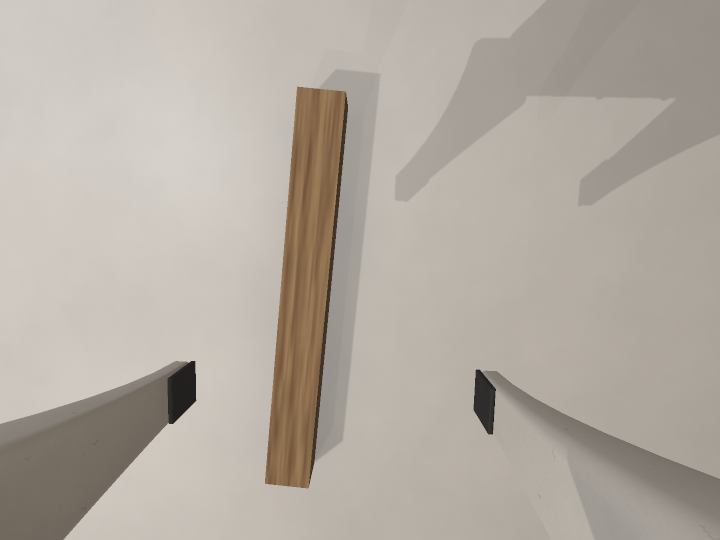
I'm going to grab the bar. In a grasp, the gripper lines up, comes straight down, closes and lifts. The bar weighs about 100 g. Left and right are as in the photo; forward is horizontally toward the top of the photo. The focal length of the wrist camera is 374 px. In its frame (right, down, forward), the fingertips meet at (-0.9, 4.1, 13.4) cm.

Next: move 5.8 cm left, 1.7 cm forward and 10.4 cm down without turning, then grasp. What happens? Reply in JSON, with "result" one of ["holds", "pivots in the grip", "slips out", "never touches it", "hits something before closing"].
{"result": "holds"}
